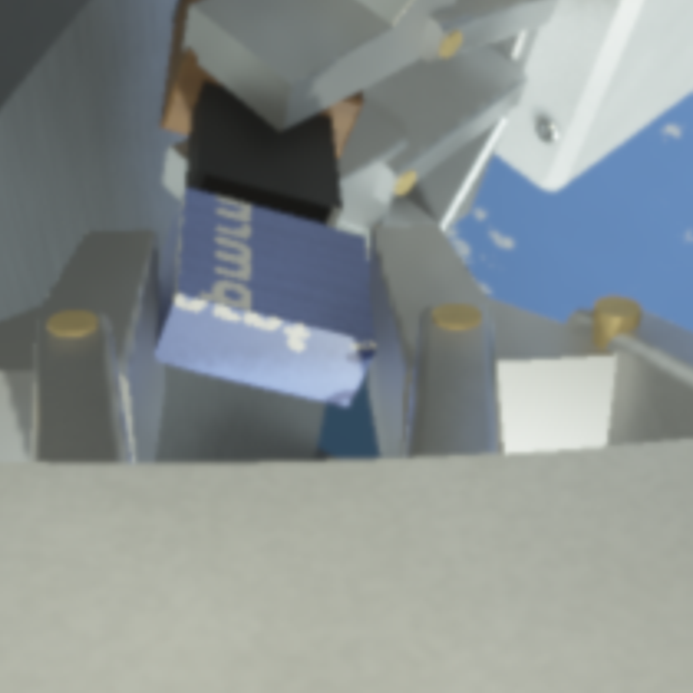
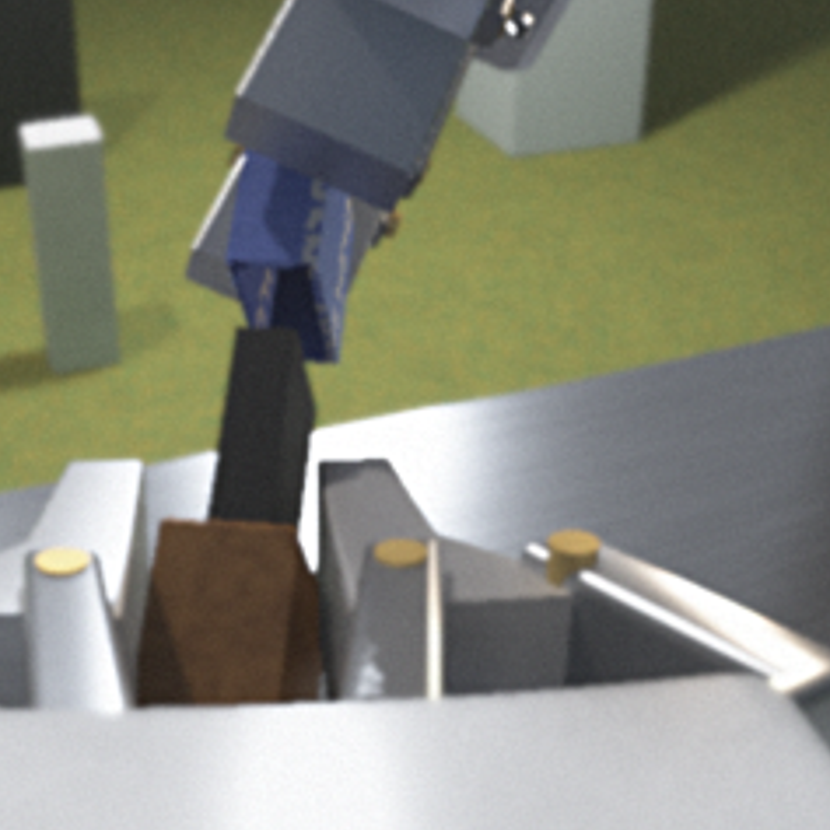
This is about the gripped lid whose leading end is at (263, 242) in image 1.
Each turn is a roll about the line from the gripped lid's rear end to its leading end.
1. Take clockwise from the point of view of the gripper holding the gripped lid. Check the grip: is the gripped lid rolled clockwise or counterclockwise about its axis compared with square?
Clockwise
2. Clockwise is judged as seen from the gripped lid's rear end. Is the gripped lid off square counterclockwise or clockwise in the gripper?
Clockwise
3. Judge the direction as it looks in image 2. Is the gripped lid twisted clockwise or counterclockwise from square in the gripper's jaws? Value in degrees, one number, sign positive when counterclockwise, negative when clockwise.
+19.6
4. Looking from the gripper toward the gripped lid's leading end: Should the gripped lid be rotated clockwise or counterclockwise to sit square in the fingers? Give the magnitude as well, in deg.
Counterclockwise, 19.6°
